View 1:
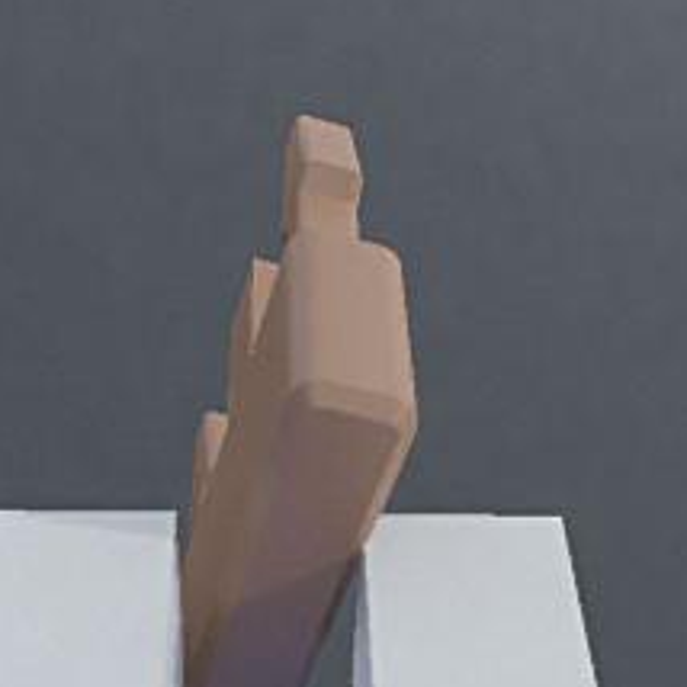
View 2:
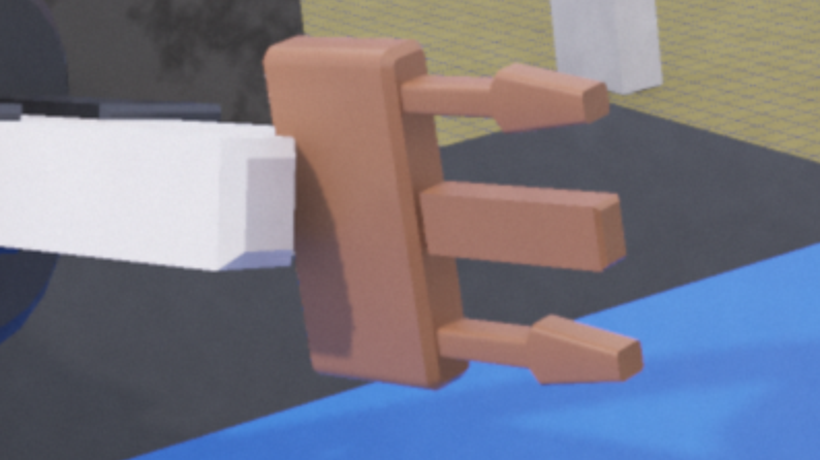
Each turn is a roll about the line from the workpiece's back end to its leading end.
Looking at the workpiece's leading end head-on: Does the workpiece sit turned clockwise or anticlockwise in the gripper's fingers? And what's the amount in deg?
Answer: Anticlockwise, 15.6°

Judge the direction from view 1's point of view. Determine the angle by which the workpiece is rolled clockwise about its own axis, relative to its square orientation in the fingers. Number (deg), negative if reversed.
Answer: 15.6
